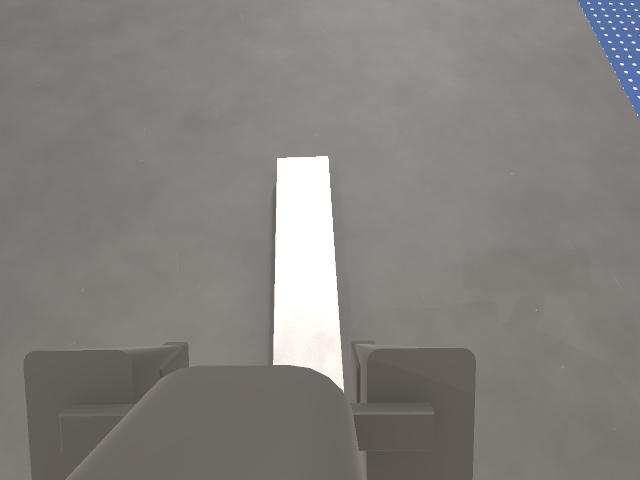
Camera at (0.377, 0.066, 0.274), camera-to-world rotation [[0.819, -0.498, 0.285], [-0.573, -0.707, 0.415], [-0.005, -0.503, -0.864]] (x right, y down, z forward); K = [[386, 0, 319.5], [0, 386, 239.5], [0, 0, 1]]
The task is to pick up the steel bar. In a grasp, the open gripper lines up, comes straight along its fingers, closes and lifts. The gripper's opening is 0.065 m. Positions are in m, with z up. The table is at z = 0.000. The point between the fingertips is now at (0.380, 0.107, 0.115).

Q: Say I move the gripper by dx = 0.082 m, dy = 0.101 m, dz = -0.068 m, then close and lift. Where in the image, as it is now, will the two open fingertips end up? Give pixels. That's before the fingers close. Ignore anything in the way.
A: (260, 199) and (350, 199)

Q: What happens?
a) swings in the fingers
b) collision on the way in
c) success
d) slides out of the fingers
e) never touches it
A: e
